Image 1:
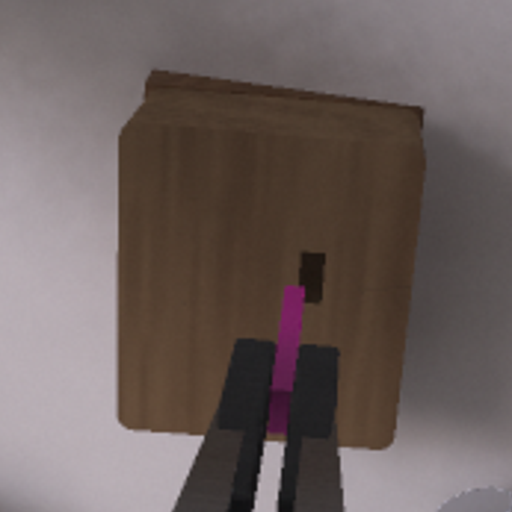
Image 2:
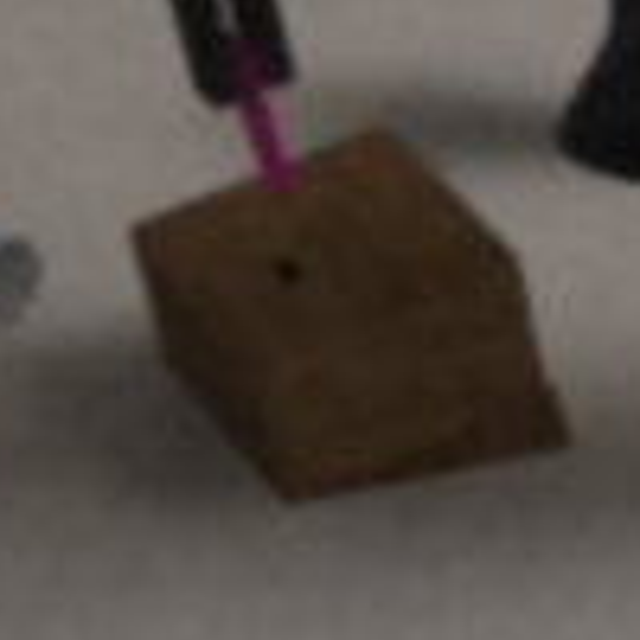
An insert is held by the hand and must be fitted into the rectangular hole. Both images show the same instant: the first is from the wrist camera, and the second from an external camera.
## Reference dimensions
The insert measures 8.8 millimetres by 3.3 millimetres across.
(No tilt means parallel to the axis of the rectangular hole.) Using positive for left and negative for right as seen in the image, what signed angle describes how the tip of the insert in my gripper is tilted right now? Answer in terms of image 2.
-4°
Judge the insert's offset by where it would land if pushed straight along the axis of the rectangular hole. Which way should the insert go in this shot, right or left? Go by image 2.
It should go left.
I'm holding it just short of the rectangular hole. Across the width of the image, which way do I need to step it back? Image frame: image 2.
To the left.
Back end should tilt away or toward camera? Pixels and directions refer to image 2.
toward
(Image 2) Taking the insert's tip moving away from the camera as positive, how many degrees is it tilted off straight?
-13°
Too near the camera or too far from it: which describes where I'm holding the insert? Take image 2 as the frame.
Too near the camera.
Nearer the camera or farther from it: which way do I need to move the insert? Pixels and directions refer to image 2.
Farther from it.
